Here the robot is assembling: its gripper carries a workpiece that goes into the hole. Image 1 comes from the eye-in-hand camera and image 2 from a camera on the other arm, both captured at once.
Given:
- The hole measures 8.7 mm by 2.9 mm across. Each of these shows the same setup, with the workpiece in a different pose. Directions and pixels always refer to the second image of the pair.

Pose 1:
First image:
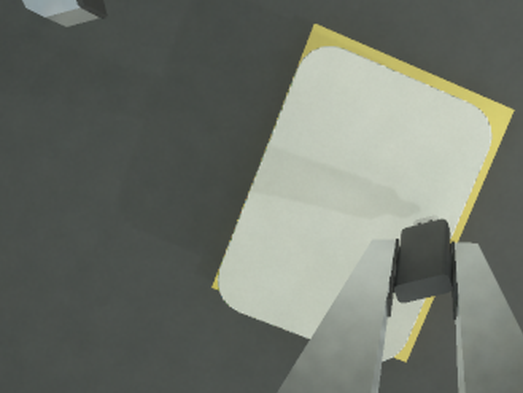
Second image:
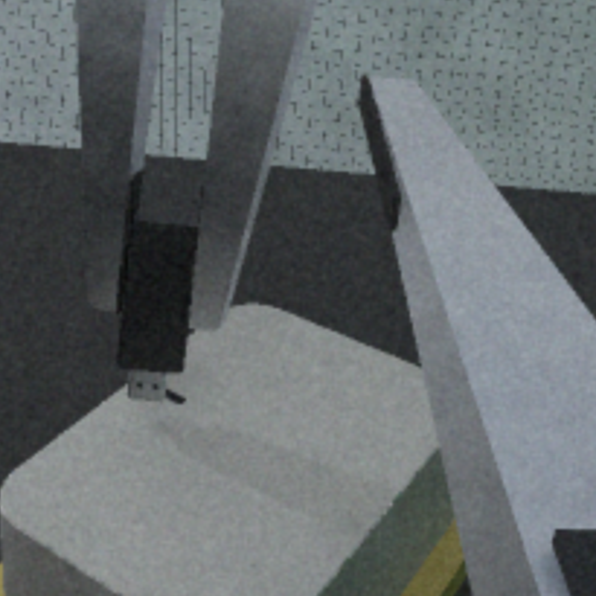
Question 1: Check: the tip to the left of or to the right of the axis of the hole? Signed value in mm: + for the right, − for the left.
-5.3
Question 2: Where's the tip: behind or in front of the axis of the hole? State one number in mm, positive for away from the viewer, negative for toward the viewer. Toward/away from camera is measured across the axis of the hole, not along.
-6.2
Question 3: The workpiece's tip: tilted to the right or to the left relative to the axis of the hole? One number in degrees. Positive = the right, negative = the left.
-7
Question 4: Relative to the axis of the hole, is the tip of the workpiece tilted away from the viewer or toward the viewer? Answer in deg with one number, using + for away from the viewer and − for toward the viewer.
-16
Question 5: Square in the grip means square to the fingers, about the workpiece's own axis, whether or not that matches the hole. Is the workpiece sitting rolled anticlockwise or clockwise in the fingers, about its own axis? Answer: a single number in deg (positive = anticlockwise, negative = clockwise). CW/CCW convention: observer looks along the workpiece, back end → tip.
18
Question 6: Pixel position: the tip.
(145, 398)
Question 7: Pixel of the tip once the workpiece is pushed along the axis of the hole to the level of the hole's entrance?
(145, 413)

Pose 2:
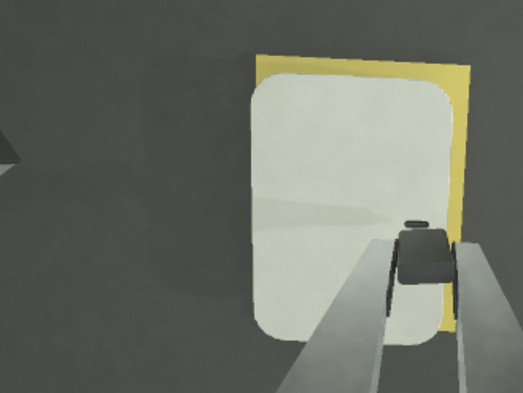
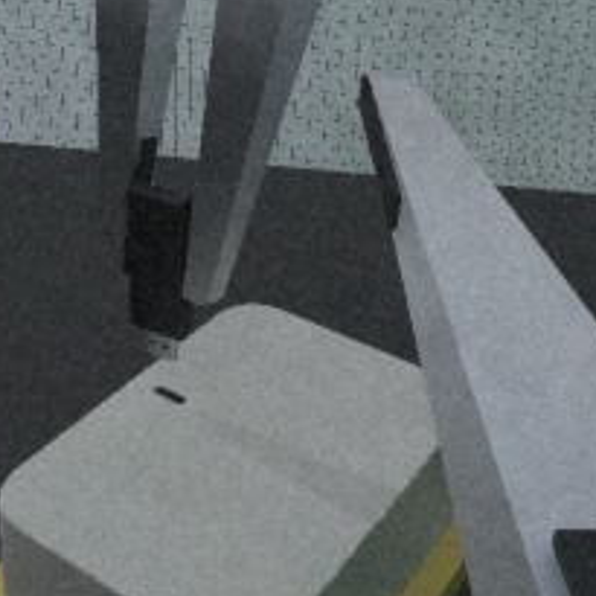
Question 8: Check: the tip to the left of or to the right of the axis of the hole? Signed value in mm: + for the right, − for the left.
-1.6
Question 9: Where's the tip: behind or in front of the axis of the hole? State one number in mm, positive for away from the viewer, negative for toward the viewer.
1.2
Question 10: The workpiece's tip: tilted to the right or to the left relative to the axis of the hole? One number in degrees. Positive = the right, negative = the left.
1
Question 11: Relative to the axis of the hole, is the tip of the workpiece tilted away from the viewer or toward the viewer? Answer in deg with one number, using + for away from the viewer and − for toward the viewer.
-3
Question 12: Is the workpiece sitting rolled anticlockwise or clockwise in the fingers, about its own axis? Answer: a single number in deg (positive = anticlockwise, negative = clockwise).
4
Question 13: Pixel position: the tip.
(162, 355)
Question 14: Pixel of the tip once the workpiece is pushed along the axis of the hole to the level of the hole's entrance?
(162, 391)
